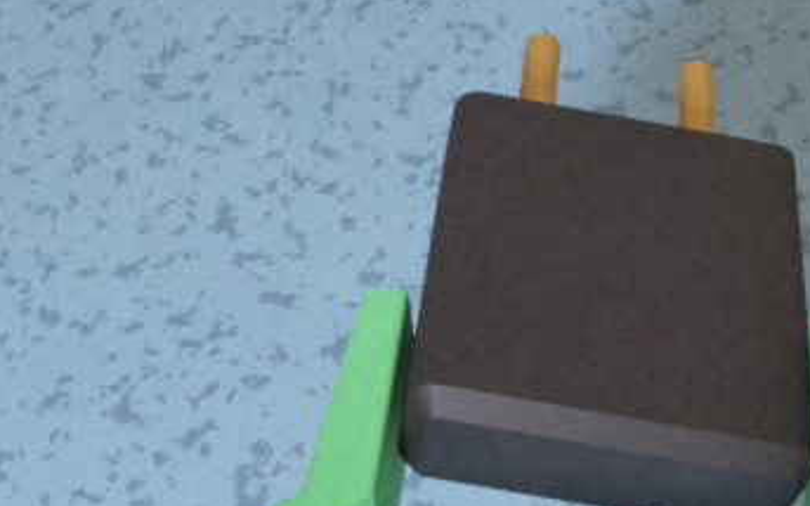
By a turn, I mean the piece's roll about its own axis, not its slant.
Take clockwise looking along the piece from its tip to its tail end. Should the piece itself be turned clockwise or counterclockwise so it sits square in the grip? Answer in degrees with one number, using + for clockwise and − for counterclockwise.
11

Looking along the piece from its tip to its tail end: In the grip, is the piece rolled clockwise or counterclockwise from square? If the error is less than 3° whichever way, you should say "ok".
Counterclockwise

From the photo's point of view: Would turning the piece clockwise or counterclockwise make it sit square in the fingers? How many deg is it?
Counterclockwise, 11°

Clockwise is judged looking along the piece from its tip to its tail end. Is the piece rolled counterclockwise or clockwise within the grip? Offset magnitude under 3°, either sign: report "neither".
Counterclockwise
